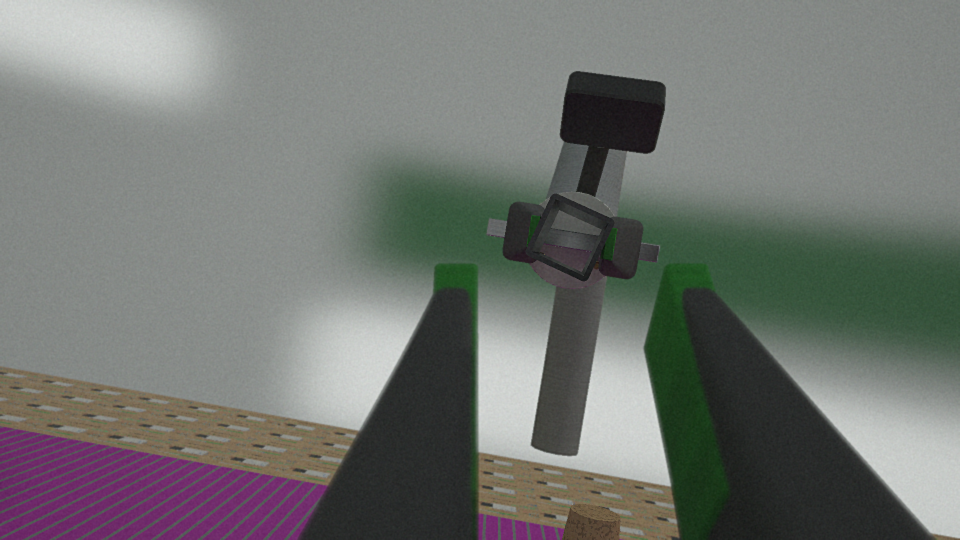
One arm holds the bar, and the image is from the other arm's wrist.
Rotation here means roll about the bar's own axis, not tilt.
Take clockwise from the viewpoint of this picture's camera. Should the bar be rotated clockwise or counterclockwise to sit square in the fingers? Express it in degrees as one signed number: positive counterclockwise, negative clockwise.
16

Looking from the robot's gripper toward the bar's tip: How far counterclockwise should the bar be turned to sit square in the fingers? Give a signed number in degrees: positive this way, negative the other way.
-16
